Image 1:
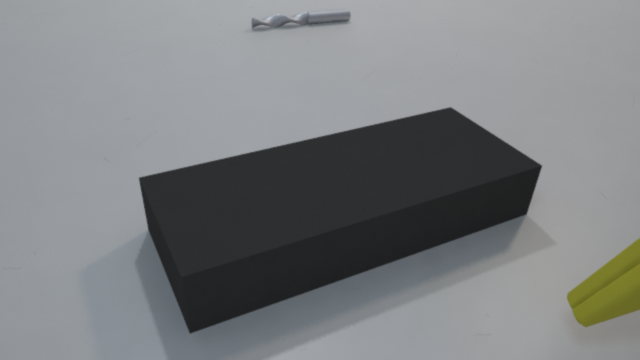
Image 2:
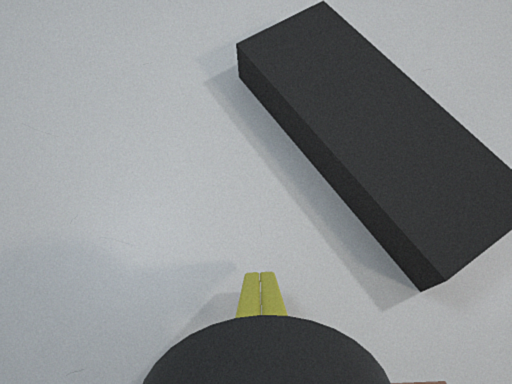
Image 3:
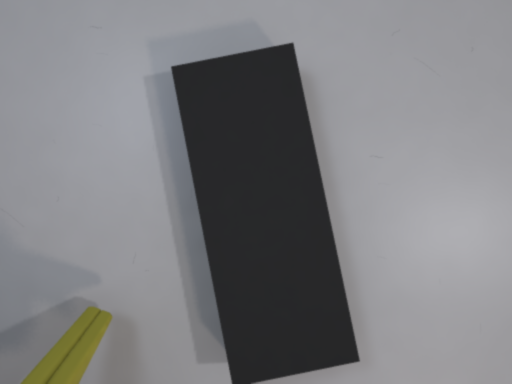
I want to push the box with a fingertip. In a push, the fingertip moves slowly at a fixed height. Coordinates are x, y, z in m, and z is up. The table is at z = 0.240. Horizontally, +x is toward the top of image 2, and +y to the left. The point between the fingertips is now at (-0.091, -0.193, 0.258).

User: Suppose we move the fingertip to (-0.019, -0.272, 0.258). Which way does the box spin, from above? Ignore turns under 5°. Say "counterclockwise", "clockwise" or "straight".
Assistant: counterclockwise
